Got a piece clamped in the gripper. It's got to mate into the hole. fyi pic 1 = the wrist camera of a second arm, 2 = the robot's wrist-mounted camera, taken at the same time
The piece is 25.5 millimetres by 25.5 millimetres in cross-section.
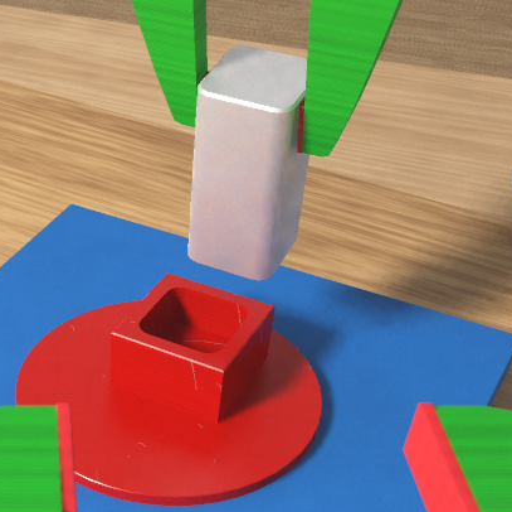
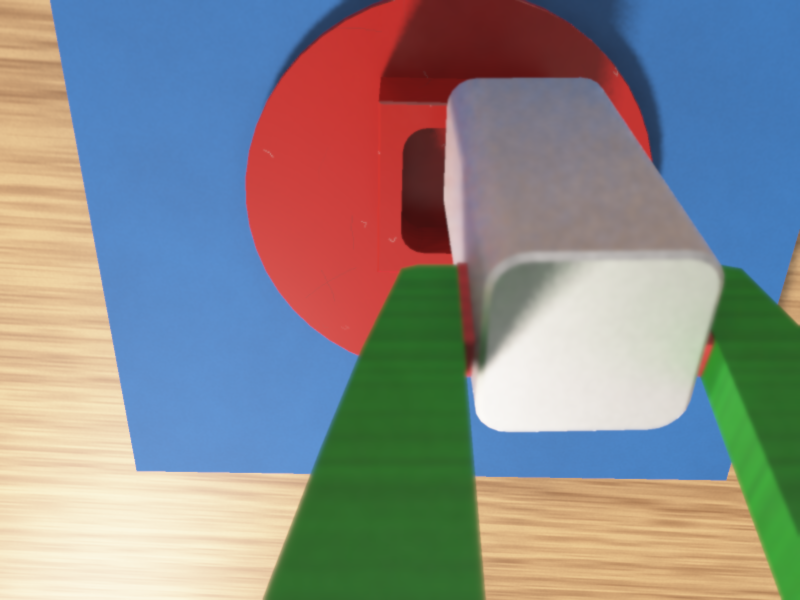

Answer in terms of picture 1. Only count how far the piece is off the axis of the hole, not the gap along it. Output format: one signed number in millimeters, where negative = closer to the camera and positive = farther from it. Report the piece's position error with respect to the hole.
11.4
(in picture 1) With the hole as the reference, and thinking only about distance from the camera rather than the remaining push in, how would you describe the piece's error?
Further from the camera than the target
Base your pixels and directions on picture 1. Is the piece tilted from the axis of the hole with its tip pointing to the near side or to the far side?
far side
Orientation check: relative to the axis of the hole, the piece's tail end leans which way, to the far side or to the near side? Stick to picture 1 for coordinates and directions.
near side
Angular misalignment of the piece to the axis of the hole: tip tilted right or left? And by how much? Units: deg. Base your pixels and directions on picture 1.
right, 1°
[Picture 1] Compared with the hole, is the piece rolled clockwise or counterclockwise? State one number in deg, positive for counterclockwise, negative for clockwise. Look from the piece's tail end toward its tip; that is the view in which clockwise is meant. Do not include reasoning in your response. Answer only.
1
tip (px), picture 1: (242, 246)
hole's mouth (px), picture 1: (193, 318)
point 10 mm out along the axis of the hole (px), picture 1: (196, 290)
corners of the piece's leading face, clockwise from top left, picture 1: (221, 212), (298, 234), (265, 283), (185, 259)
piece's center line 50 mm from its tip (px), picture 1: (259, 88)
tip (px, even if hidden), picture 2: (521, 151)
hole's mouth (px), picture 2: (468, 194)
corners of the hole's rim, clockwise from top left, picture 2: (403, 127), (541, 130), (527, 255), (400, 252)
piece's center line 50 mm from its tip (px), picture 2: (587, 332)
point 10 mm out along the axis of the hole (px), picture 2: (472, 213)
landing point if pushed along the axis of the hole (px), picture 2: (507, 120)
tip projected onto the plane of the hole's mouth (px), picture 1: (235, 299)
